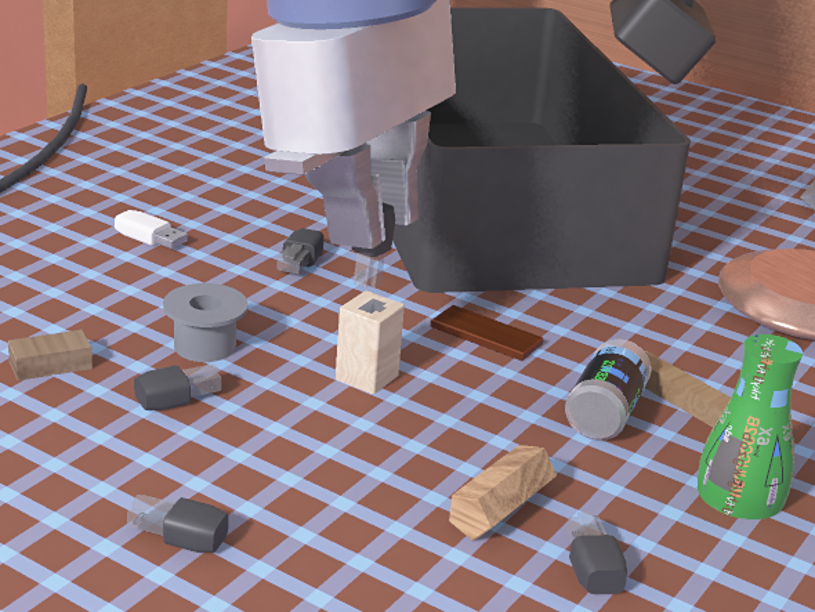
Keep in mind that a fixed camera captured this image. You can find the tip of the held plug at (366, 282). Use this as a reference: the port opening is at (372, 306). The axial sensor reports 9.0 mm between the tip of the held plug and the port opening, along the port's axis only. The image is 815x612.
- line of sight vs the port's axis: 62 deg
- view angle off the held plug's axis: 69 deg
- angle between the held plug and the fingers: 13 deg
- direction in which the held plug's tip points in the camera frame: [-0.12, 0.92, 0.38]
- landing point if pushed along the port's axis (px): (365, 301)
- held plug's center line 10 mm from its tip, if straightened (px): (368, 261)
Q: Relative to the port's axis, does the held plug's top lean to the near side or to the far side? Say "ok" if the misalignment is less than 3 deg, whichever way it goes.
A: far side
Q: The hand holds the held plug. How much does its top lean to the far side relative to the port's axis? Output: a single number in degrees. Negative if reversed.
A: 6
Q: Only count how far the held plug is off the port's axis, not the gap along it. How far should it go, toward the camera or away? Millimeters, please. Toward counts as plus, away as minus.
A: +3.9 mm
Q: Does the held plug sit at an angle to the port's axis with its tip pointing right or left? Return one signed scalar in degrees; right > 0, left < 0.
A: -4
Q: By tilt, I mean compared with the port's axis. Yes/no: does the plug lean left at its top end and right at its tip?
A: no
